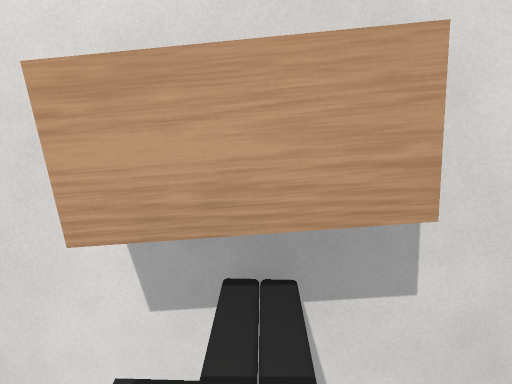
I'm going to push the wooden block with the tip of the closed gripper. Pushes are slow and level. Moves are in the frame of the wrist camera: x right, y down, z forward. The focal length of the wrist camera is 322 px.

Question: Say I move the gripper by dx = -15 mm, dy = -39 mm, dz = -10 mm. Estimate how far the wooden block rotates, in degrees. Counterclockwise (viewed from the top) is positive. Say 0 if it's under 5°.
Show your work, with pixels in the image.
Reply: The push goes from [259, 313] to [200, 168].
In the image, it goes mostly up.
The center of mass is at [242, 139].
The push's line passes left of the center of mass.
Pushing up, left of the center of mass, turns it clockwise.
Answer: -15
